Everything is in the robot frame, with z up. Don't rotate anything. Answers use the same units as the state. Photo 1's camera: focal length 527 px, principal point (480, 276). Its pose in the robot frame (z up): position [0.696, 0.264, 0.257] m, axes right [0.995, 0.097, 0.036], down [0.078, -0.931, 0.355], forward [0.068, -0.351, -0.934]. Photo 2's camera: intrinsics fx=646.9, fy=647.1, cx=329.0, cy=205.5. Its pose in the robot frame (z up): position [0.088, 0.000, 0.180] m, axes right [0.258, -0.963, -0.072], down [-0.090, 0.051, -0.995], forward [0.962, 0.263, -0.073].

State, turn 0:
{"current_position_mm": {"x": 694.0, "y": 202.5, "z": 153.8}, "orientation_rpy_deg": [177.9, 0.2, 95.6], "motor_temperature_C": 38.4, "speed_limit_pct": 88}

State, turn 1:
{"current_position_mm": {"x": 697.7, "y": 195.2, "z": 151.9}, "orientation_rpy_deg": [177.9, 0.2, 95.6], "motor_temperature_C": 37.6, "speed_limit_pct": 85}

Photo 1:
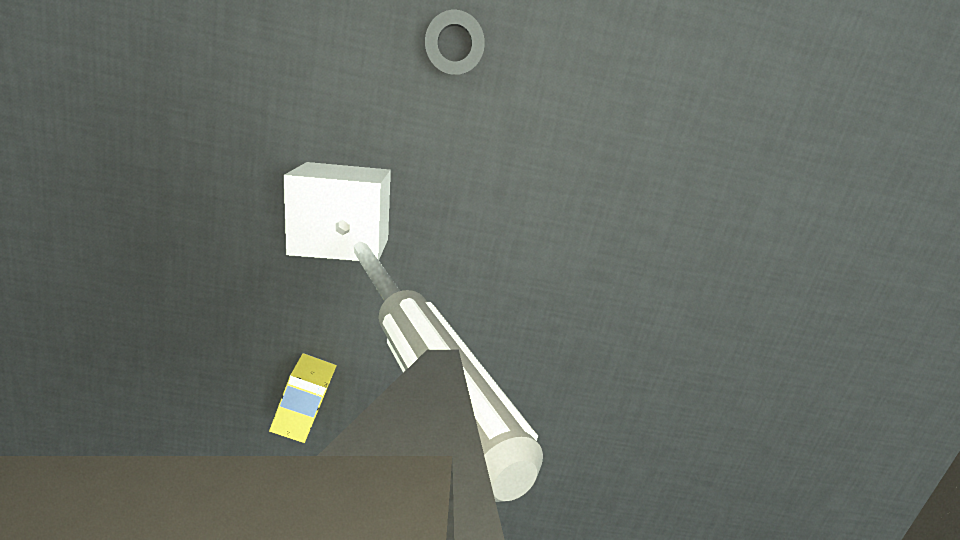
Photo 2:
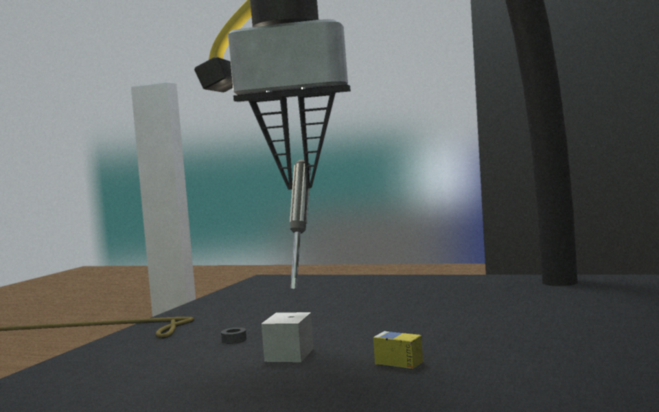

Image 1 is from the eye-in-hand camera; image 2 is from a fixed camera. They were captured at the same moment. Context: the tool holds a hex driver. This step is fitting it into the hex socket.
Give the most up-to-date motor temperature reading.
37.6 C
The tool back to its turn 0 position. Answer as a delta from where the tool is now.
{"x": -3.7, "y": 7.3, "z": 1.9}
